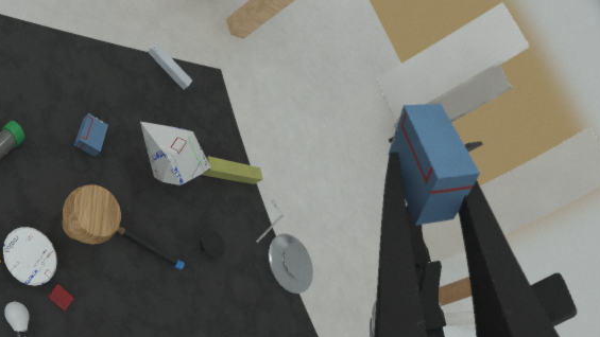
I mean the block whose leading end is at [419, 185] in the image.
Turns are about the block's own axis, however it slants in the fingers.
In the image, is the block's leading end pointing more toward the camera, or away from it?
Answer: away
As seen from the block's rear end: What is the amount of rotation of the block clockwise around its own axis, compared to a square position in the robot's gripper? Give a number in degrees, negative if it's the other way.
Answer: -12
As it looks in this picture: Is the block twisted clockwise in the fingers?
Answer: no
